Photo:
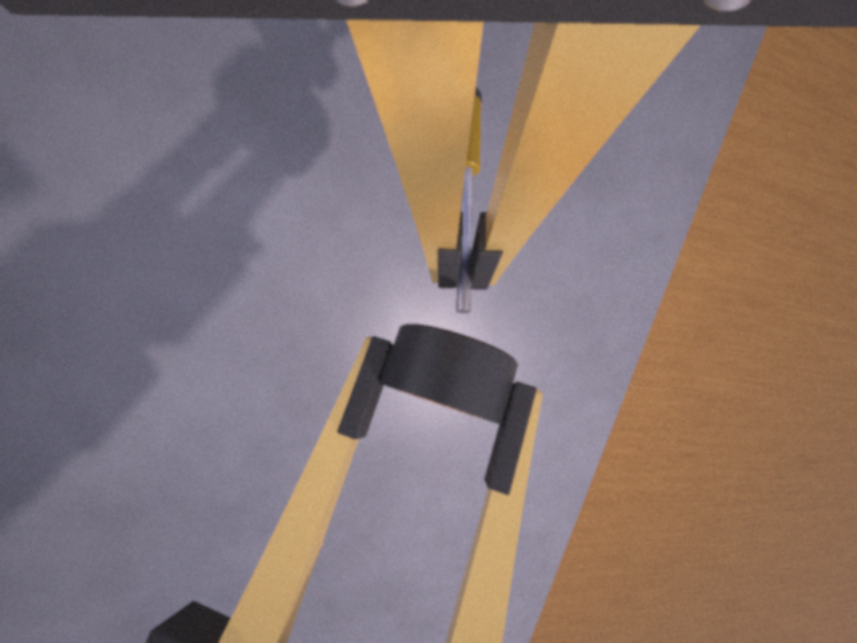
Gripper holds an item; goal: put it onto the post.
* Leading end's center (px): [457, 345]
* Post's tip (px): [463, 311]
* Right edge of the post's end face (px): [470, 311]
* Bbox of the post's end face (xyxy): [455, 309, 470, 313]
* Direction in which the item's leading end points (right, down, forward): [0.31, -0.93, 0.21]
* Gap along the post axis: 11.5 mm
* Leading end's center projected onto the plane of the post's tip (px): [458, 311]
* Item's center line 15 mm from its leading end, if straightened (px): [456, 391]

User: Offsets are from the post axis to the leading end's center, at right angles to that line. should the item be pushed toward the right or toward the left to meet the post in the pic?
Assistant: toward the right

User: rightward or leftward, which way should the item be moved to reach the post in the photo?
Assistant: rightward

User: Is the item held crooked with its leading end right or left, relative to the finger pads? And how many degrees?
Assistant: 0°

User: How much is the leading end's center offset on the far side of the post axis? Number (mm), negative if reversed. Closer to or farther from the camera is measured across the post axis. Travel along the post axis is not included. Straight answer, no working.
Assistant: +0.1
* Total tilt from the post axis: 16°
